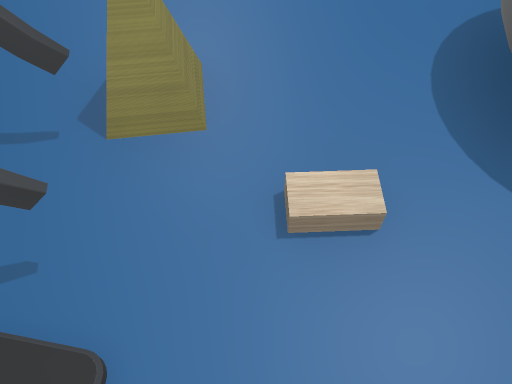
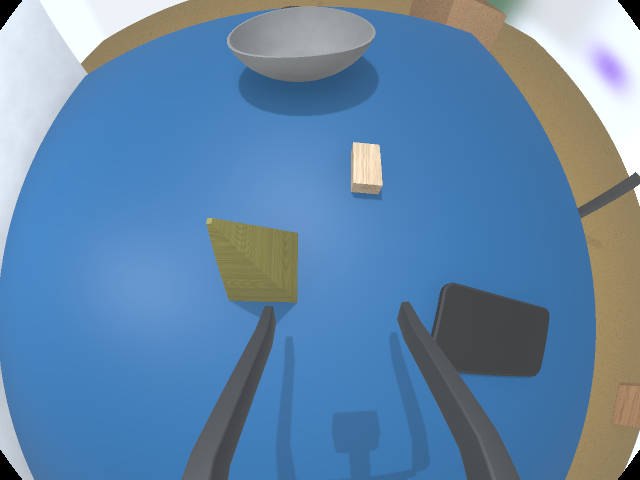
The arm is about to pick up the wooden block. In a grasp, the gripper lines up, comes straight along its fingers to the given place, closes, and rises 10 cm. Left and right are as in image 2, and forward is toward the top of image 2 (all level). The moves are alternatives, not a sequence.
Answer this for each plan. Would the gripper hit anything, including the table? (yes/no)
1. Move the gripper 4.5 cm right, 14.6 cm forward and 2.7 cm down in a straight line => no
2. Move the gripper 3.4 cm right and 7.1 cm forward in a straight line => no
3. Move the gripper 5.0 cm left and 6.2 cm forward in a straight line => yes
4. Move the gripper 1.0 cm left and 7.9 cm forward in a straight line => yes
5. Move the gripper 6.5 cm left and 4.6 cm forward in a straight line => yes
